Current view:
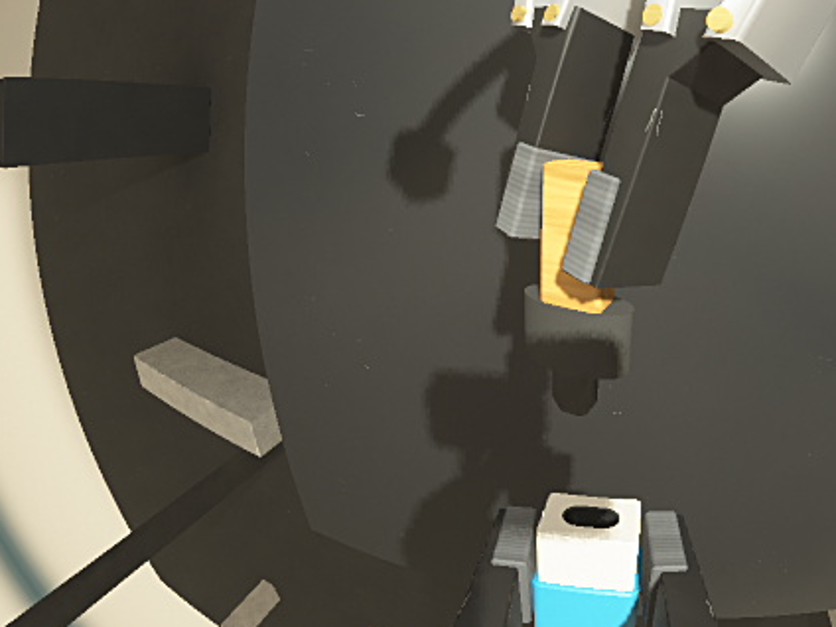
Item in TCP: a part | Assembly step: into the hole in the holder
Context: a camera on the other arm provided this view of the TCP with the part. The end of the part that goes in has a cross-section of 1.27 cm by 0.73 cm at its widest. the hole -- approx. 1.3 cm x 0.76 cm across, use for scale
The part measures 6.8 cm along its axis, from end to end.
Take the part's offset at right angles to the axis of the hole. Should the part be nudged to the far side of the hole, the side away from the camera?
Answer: No
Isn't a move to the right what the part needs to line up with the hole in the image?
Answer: Yes
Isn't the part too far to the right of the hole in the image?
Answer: No
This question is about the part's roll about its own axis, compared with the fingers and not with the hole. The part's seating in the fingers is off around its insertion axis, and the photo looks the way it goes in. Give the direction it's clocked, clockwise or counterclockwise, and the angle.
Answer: counterclockwise, 25°
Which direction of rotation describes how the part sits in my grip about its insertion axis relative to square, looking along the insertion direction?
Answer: Counterclockwise
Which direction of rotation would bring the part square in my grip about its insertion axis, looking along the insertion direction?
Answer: Clockwise
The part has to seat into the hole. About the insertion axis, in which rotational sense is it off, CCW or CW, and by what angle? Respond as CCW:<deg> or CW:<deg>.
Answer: CW:15
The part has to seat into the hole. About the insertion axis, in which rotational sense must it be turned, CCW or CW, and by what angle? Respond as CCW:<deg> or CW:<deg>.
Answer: CCW:15
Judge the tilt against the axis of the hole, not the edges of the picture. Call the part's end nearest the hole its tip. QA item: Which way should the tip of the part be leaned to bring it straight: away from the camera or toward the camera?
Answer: The tip should be leaned 12° toward the camera.
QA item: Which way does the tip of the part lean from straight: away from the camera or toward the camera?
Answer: The tip leans 12° away from the camera.
